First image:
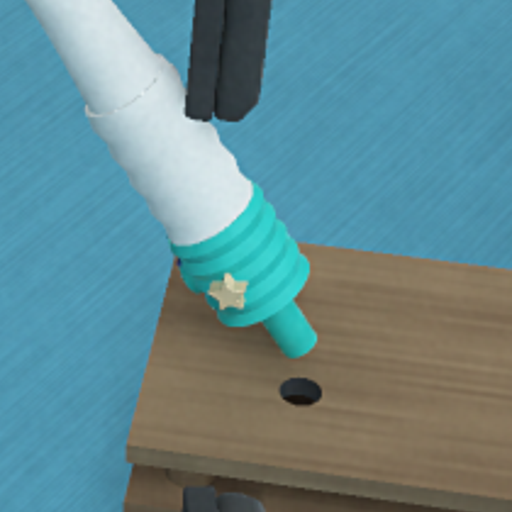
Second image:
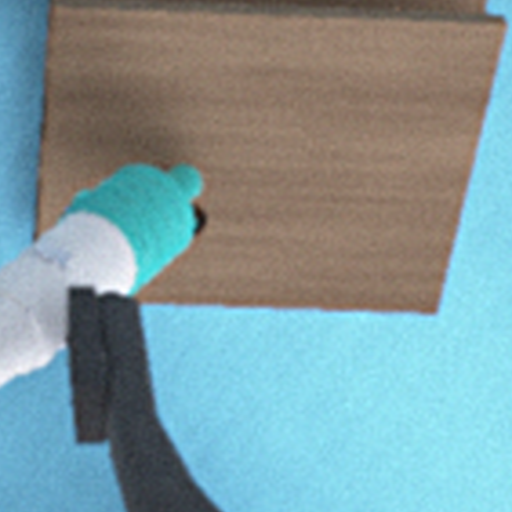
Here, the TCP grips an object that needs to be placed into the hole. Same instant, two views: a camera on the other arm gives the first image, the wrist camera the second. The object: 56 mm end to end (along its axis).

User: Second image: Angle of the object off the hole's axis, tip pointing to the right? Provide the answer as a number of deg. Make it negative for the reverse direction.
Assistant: 33
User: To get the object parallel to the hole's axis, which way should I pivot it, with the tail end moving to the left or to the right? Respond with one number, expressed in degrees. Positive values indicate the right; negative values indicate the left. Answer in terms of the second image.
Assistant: 33
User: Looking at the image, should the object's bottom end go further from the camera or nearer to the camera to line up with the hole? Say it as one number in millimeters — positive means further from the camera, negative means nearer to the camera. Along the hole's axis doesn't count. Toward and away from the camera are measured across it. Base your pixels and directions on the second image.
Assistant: 5
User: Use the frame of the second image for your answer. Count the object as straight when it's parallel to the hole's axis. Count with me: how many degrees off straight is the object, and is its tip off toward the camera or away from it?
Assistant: 9 degrees, away from the camera.
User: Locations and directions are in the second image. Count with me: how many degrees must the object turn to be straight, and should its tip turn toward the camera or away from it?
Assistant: 9 degrees, toward the camera.
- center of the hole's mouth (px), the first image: (300, 391)
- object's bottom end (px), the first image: (300, 345)
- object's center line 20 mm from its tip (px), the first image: (193, 187)
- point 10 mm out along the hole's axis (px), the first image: (311, 308)
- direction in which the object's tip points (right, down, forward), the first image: [0.55, 0.64, 0.54]
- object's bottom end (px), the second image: (186, 180)
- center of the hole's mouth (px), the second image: (187, 220)
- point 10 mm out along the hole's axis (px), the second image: (195, 277)
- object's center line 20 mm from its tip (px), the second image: (76, 270)
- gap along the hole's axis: 1 mm
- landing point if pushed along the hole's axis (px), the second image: (185, 174)
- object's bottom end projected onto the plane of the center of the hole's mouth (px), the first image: (299, 354)
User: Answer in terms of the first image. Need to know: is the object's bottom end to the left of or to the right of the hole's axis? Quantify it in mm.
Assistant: 1 mm left
